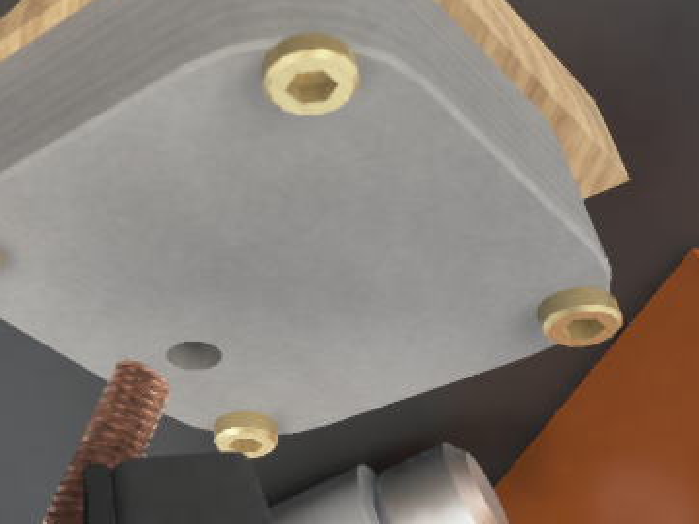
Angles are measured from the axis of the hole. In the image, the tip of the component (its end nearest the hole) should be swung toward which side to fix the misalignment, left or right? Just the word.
left
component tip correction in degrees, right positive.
-22
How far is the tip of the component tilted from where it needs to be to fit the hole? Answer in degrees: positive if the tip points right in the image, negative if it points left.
+22°
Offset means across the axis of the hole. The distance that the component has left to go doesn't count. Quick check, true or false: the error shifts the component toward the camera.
True
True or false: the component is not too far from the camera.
True
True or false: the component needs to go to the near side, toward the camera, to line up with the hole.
False
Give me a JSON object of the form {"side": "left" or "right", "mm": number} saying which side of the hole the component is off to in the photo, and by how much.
{"side": "left", "mm": 4.5}
